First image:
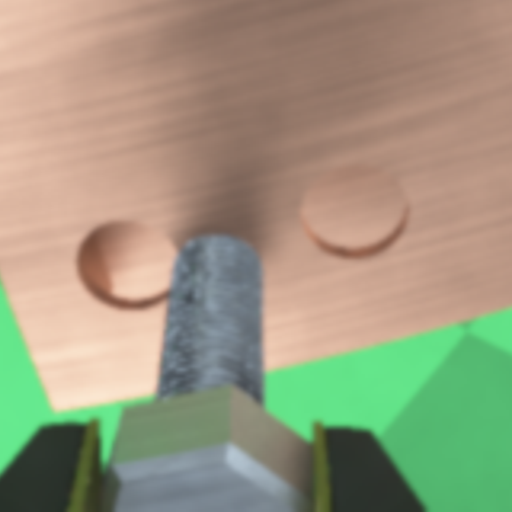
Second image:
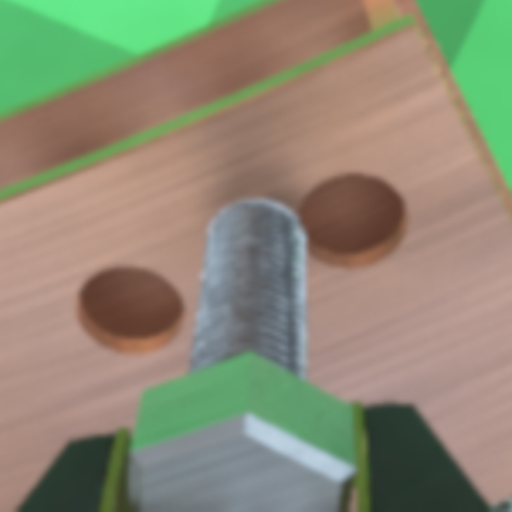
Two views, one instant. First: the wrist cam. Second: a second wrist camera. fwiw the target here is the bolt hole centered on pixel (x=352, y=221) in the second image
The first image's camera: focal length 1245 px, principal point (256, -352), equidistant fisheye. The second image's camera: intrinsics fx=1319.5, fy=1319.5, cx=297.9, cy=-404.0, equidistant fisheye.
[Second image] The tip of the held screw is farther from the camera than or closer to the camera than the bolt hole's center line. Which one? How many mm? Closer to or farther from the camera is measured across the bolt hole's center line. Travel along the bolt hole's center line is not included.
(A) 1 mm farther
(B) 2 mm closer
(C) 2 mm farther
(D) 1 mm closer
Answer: A
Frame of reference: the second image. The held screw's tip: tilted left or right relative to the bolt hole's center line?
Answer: right
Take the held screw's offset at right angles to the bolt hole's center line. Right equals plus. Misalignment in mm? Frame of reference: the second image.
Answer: -10 mm
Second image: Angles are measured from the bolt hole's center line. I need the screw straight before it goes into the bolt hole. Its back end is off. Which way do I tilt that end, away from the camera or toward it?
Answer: Away from the camera.
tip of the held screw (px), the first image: (217, 270)
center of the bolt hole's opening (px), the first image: (127, 266)
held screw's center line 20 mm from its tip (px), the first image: (211, 370)
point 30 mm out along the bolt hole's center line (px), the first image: (83, 413)
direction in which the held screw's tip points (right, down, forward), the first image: [0.00, 0.00, 1.00]
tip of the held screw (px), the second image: (256, 238)
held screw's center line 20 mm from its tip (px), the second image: (250, 342)
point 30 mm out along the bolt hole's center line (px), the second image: (379, 393)
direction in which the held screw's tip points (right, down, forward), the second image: [0.00, 0.00, 1.00]
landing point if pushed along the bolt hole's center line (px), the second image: (256, 237)
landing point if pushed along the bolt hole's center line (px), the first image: (218, 269)
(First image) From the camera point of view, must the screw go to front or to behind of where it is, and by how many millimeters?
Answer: To behind, 2 mm
